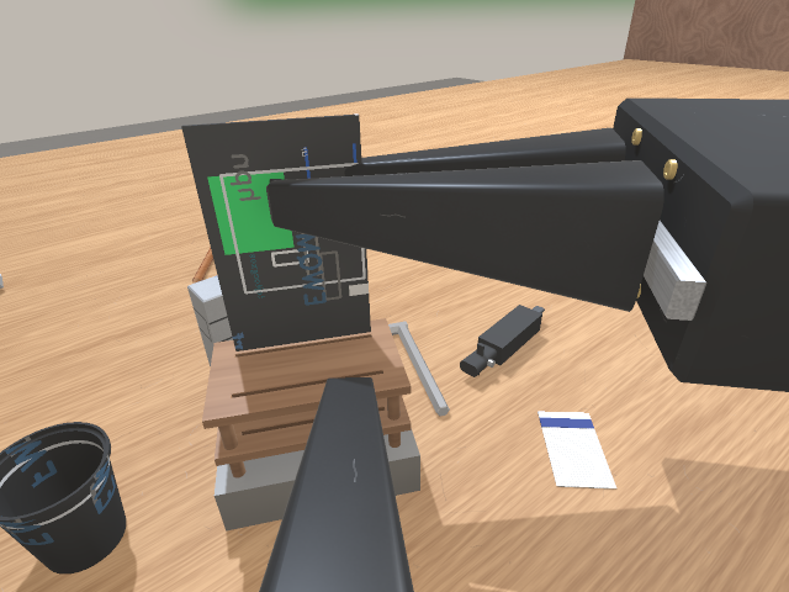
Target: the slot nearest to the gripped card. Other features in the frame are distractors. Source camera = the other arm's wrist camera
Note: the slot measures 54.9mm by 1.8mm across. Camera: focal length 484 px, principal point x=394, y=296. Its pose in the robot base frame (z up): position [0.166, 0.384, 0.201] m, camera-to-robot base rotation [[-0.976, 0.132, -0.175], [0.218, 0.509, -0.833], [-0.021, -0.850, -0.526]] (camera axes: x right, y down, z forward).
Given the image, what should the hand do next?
It's lined up and straight, so slide it straight in.
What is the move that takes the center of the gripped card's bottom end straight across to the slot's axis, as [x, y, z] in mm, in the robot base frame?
[0.3, 0.0, 0.0]
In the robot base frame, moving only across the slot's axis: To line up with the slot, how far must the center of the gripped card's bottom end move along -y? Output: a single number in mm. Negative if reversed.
0.0
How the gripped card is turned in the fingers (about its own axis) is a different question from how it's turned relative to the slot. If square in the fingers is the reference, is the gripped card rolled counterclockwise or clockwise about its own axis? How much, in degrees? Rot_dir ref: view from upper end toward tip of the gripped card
Counterclockwise, 22°
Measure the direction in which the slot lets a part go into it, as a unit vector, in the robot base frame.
[0.00, 0.00, -1.00]
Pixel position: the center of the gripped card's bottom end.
x=305, y=341
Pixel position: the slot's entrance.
x=304, y=345
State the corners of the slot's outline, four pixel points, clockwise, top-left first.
x=236, y=354, x=369, y=334, x=370, y=336, x=236, y=356
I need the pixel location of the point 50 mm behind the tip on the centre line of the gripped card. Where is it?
x=288, y=226
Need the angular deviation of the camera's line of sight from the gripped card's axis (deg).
54°
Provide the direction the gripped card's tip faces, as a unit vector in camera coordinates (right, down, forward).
[0.02, 0.85, 0.53]
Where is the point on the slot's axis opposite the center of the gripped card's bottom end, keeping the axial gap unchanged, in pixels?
x=304, y=341
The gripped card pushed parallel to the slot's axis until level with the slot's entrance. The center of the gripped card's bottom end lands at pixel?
x=305, y=345
